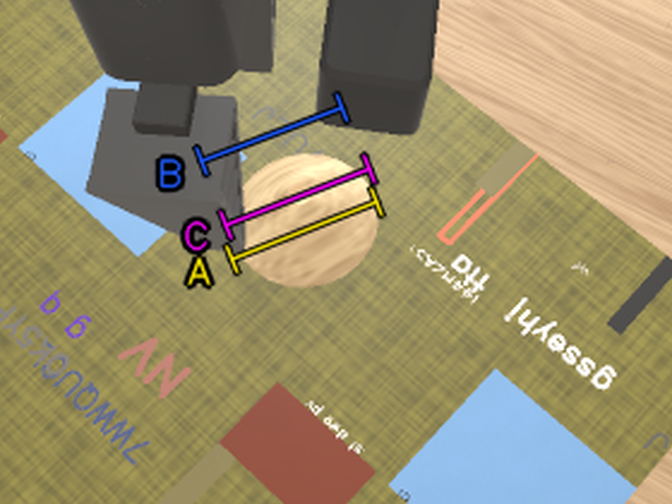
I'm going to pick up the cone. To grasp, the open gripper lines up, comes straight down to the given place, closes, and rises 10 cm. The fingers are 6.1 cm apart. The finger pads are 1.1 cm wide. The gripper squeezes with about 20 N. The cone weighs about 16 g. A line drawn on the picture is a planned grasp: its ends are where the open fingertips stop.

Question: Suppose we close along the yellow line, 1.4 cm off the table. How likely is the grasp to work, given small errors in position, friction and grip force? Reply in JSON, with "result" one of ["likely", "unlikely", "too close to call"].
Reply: {"result": "unlikely"}
